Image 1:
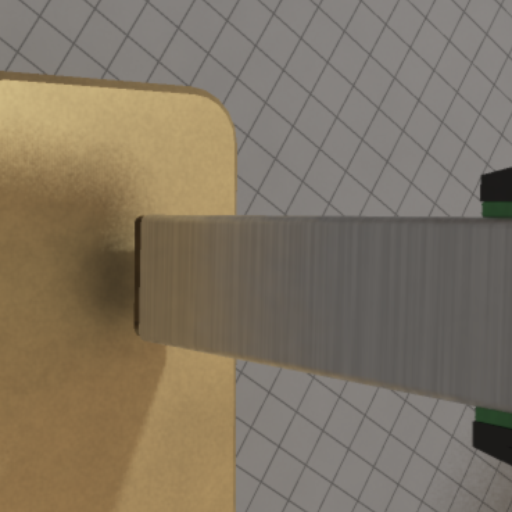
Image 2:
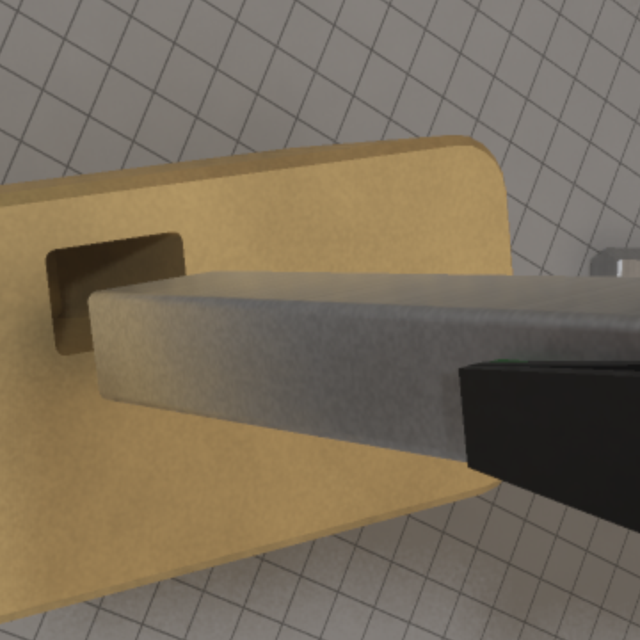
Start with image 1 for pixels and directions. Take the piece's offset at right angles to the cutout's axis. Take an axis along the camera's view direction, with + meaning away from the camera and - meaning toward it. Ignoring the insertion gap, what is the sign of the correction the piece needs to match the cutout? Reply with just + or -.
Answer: +
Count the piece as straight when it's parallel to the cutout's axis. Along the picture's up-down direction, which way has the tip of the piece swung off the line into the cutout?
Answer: Upward
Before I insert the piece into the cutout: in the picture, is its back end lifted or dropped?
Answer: Dropped
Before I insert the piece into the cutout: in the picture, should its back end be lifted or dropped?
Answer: Lifted
